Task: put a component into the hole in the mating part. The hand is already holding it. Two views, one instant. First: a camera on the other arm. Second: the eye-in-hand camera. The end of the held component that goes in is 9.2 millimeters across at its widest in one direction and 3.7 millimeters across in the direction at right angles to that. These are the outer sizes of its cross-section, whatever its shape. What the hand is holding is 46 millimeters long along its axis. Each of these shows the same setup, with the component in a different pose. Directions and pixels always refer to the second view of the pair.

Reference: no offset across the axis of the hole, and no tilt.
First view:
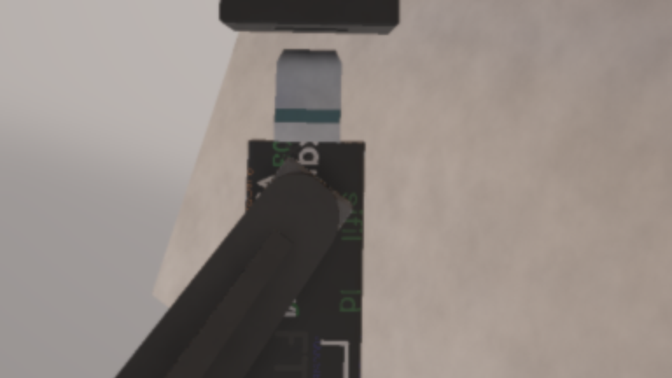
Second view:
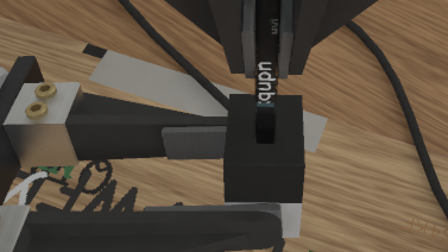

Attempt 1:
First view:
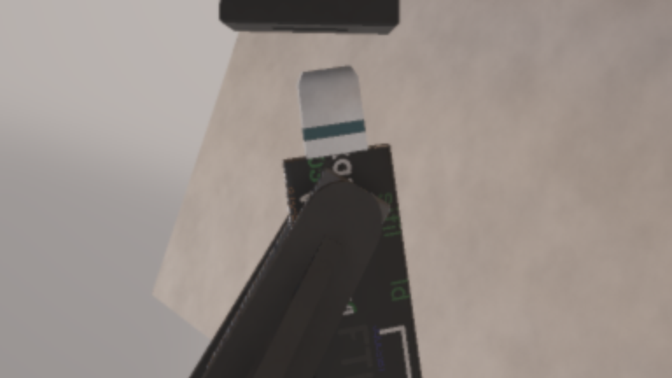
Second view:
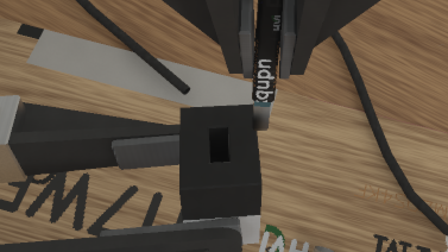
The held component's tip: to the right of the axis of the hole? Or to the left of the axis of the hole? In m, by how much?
right, 0.0098 m

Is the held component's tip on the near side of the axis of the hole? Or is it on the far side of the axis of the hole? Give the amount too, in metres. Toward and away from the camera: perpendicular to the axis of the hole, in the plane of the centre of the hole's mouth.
far side, 0.0029 m
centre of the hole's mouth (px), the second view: (219, 143)
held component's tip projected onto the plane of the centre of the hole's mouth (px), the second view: (259, 133)

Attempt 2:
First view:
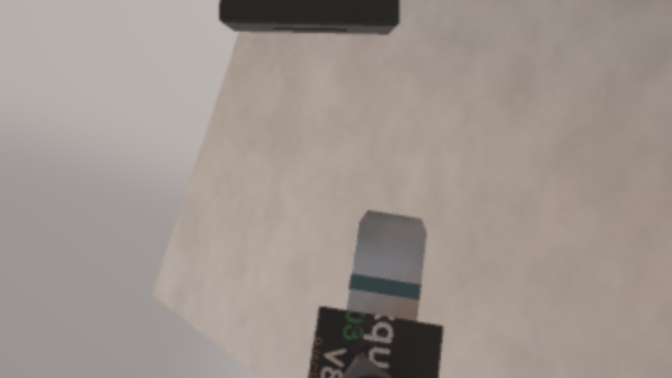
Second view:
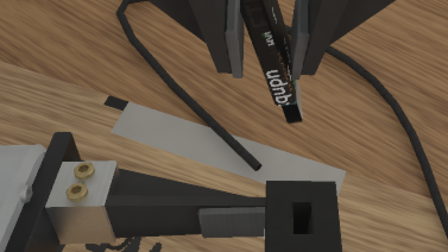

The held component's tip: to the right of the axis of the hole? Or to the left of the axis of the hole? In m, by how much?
left, 0.0036 m

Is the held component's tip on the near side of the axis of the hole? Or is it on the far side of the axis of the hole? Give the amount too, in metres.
far side, 0.0119 m
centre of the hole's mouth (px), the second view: (302, 216)
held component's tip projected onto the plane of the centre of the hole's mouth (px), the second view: (291, 179)

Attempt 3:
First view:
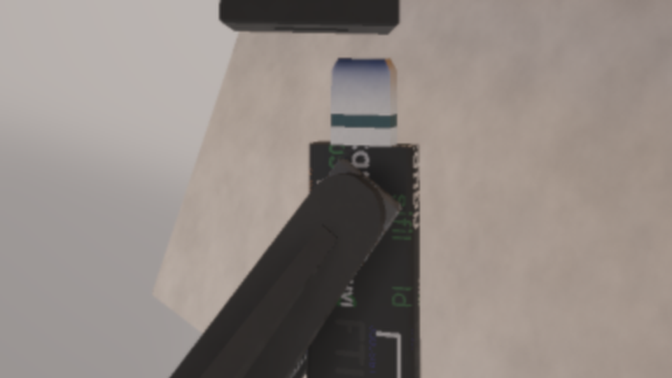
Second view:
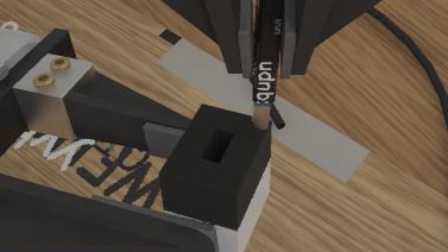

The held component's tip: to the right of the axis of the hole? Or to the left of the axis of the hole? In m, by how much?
right, 0.0099 m

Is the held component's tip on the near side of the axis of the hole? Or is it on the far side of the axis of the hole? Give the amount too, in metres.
far side, 0.0048 m
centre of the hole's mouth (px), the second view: (218, 144)
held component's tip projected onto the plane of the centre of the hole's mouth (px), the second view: (259, 129)

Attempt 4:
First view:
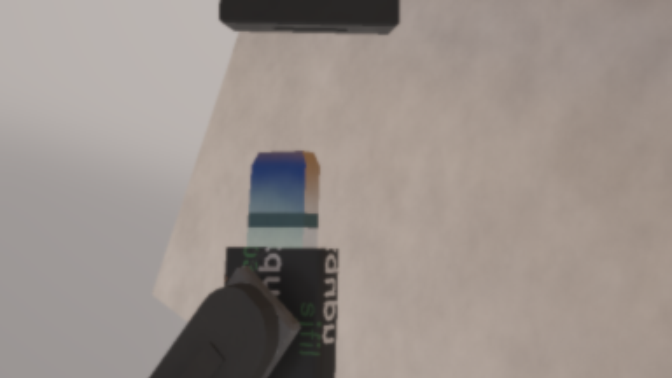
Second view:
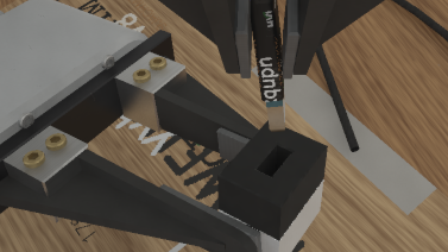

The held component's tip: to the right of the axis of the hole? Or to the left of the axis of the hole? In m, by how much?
right, 0.0005 m

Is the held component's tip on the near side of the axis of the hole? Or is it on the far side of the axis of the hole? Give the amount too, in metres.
near side, 0.0037 m
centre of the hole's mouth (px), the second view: (274, 159)
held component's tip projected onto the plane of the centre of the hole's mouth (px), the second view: (275, 170)

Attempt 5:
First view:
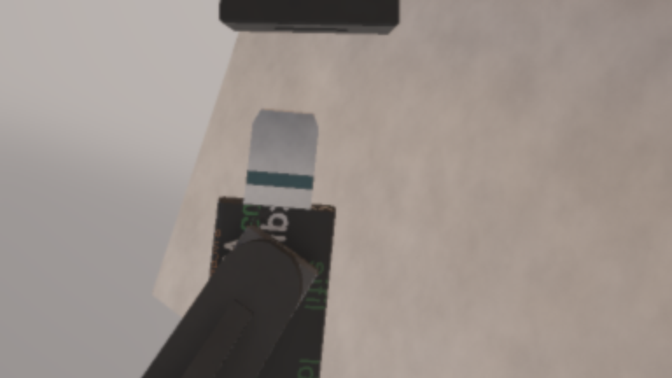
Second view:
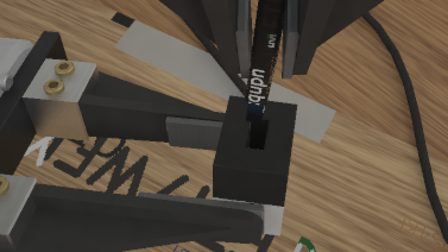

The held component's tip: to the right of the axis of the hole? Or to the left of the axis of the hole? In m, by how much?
left, 0.0007 m

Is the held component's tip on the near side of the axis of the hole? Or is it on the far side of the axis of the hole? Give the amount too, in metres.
near side, 0.0029 m
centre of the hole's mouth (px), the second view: (257, 132)
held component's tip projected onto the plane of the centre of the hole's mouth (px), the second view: (254, 140)
